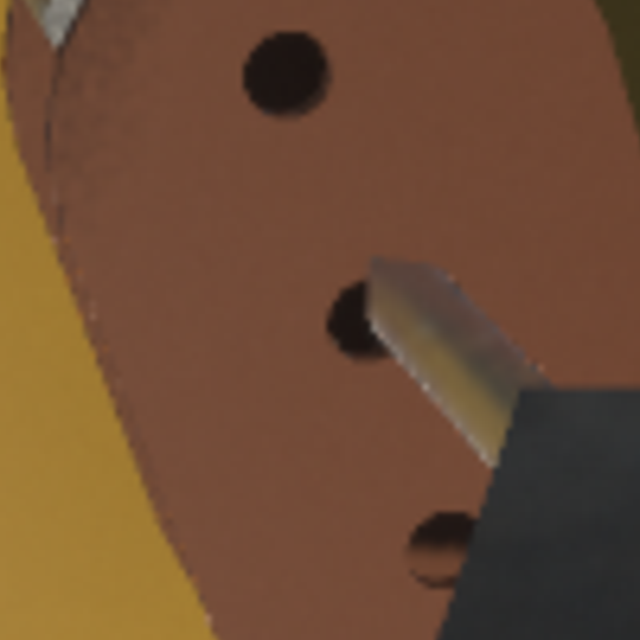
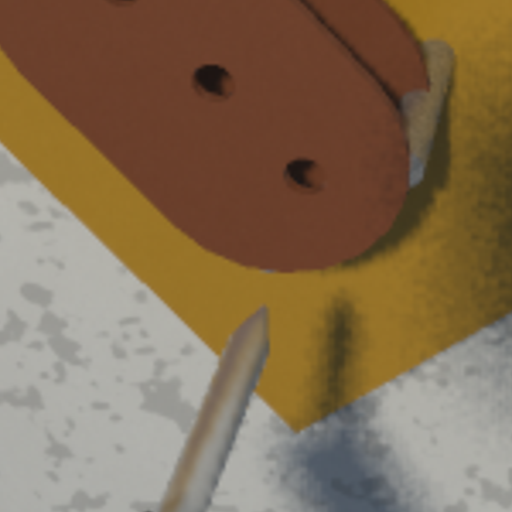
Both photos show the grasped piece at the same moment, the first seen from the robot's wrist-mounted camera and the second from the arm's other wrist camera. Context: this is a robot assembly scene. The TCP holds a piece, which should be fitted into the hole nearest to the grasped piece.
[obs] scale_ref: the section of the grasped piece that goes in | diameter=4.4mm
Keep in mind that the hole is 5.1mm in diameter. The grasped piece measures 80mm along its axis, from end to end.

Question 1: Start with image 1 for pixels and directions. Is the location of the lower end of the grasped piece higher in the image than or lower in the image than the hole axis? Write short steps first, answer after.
Leading end at [373, 263], hole at [287, 75]
Gap along the axis ≈ 27.8 mm
Pushed straight in, it lands at [249, 103]
Its miss has a component of 25.0 px toward the bottom of the picture
Scale that way ≈ 17.3 px/mm
Offset = 25.0 / 17.3 = 1.4 mm
So: Lower
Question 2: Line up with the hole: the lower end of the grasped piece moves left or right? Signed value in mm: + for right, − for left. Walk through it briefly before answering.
Leading end at [373, 263], hole at [287, 75]
Gap along the axis ≈ 27.8 mm
Pushed straight in, it lands at [249, 103]
Its miss has a component of 39.9 px left
Scale that way ≈ 17.76 px/mm
Offset = 39.9 / 17.76 = 2.2 mm
So: 2.2
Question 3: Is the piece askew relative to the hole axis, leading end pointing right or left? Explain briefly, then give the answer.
Leading end at [373, 263]
20 mm back along its center line: [504, 405]
If it were straight, that would be at [487, 408]
The difference has a component of 16.9 px right
At about 22.2 px/mm, that's 16.9 / 22.2 = 0.8 mm
Its back end leans asin(0.8 / 20) = 2° that way, so its leading end points left
So: Left
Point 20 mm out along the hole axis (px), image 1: [377, 182]
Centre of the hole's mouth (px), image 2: [305, 176]
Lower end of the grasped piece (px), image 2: [264, 307]
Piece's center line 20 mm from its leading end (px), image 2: [212, 435]
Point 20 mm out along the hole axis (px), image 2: [268, 278]
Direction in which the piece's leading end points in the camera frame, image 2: [0.32, -0.54, 0.78]
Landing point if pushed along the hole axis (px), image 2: [316, 161]
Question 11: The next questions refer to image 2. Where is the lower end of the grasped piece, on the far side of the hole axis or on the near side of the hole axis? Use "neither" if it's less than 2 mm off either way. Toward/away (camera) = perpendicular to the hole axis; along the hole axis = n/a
Near side
